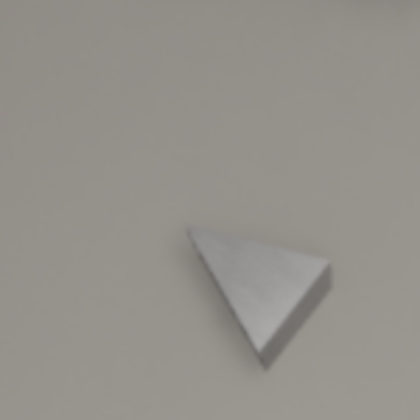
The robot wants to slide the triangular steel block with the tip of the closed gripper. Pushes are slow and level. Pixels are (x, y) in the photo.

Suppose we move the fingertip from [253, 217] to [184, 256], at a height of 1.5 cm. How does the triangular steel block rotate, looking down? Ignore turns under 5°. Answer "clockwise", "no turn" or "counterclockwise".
counterclockwise
